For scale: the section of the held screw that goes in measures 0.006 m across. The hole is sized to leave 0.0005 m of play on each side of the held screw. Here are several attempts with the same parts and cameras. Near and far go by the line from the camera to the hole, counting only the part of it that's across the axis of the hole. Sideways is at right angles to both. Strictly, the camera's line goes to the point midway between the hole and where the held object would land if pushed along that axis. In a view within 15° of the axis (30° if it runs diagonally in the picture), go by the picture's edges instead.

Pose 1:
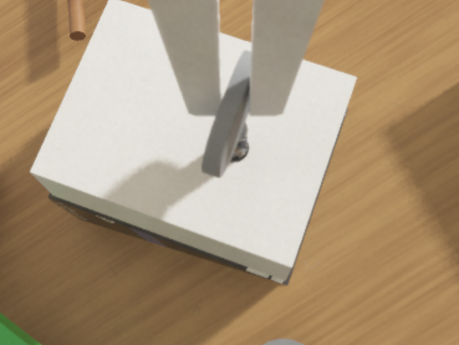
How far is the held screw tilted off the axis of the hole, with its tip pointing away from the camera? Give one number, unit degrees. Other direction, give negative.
0.0
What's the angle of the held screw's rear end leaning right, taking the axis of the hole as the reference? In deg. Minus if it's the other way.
0.0
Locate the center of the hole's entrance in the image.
(233, 147)

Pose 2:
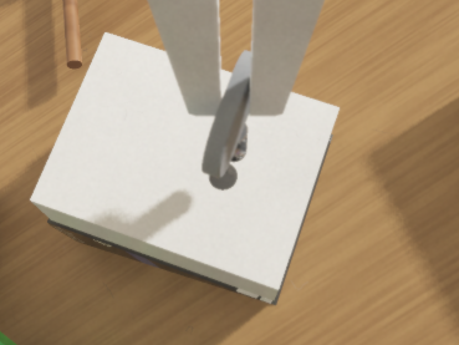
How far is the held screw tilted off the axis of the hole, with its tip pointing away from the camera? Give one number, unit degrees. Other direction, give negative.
-1.0
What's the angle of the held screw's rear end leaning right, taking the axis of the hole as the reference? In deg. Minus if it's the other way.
0.0
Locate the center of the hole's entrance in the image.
(222, 175)

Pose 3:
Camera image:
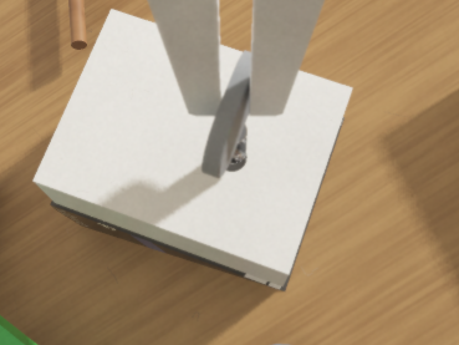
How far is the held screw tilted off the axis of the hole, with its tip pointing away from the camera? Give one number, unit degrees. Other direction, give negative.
-2.3
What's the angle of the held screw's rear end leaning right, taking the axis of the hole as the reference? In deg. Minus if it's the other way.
0.4
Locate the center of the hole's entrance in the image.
(232, 157)

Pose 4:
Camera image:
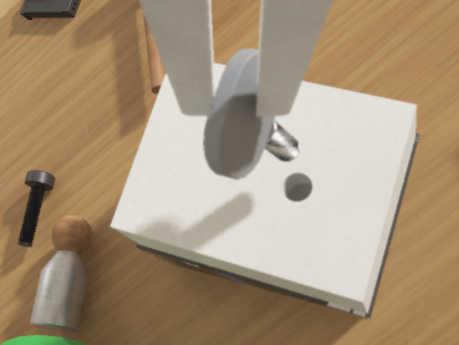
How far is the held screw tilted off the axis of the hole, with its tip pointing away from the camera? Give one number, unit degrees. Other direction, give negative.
-7.6
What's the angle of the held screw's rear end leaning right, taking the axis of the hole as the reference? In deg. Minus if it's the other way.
-12.8
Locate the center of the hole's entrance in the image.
(297, 187)

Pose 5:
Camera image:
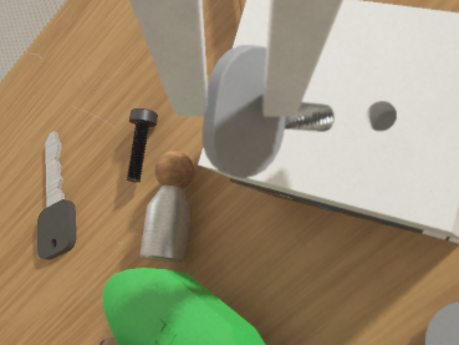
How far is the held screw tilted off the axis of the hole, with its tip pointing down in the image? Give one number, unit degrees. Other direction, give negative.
-5.8
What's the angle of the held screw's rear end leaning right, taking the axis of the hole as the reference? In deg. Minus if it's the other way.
-27.5
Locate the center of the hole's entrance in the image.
(381, 116)

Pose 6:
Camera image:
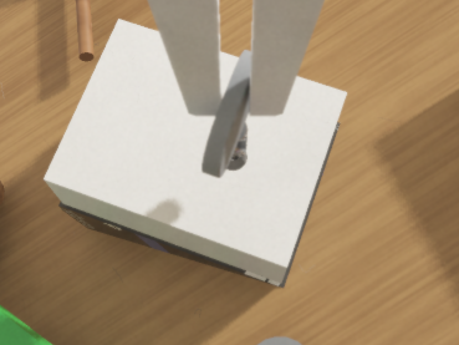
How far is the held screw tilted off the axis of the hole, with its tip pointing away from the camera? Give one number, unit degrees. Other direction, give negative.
2.4
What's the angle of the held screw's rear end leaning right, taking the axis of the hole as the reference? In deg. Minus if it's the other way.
0.0
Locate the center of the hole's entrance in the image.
(232, 157)

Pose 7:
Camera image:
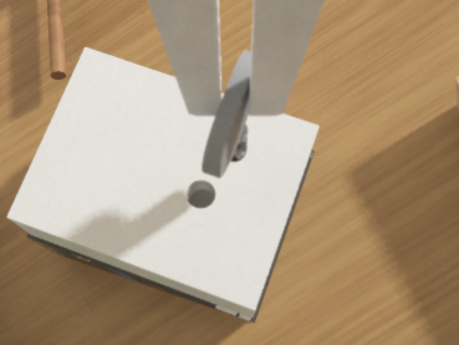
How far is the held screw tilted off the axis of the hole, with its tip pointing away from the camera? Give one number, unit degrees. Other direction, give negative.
-1.5
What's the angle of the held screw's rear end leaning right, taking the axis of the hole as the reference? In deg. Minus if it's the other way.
0.0
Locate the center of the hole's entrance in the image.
(200, 194)
